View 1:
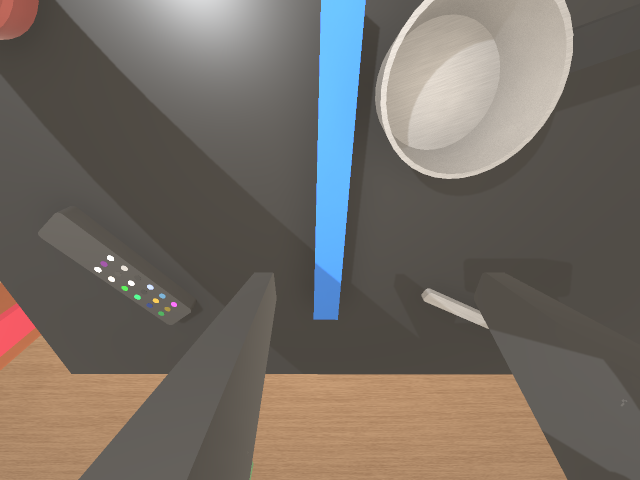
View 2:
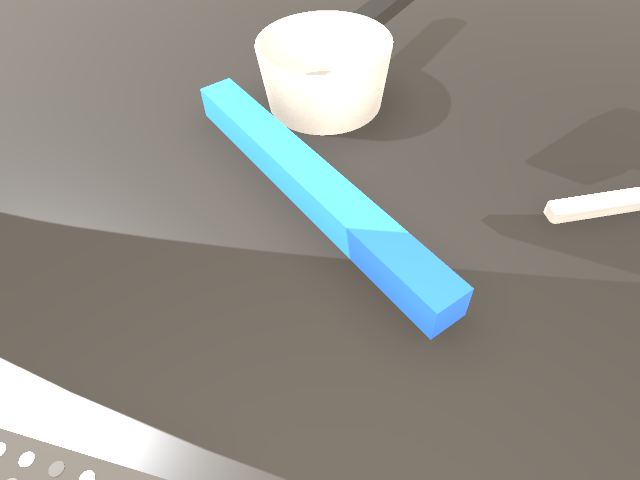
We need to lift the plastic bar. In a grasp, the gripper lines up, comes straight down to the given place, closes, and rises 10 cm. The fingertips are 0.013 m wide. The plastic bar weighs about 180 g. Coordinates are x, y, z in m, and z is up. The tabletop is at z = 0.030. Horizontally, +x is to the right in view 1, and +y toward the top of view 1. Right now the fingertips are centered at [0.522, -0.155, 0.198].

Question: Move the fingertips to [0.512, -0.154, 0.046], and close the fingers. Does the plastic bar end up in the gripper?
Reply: Yes.

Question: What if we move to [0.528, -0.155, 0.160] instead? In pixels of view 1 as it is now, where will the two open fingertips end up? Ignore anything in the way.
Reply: [298, 235] and [448, 234]

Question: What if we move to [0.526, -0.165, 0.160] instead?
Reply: [294, 252] and [440, 252]
